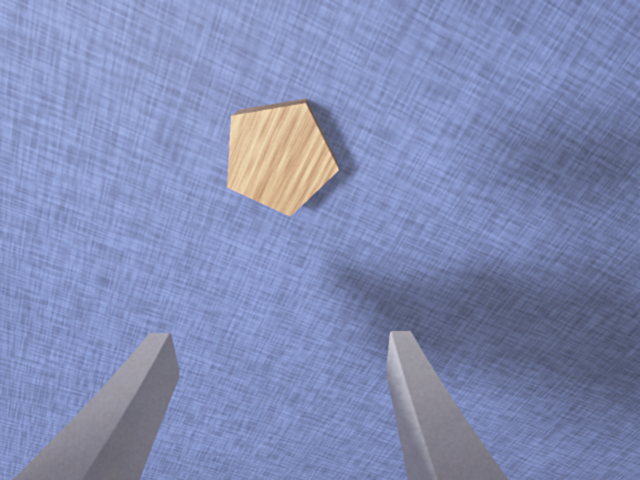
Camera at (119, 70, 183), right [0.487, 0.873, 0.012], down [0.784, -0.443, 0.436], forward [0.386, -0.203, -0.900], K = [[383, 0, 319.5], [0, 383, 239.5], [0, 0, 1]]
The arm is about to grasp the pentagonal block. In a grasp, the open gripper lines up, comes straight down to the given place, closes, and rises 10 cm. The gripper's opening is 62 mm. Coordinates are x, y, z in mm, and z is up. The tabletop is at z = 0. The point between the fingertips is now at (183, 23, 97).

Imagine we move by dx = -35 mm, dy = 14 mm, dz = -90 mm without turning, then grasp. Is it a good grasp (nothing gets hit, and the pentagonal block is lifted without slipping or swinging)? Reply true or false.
true

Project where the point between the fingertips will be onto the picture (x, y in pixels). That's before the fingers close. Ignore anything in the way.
(283, 152)
